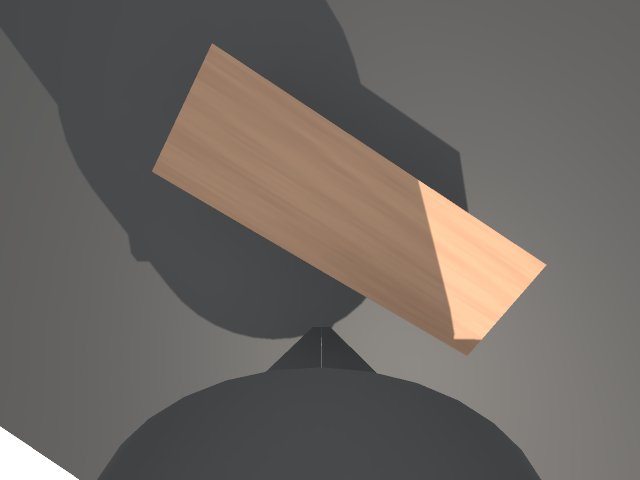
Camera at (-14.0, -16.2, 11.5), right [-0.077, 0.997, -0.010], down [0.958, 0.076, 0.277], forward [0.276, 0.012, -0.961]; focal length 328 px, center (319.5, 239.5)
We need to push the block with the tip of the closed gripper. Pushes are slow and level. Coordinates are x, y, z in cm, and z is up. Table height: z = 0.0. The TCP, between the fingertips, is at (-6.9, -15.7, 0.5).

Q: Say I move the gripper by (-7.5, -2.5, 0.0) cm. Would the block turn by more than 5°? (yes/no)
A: yes

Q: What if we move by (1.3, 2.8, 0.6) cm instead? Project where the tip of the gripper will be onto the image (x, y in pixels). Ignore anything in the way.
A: (393, 382)
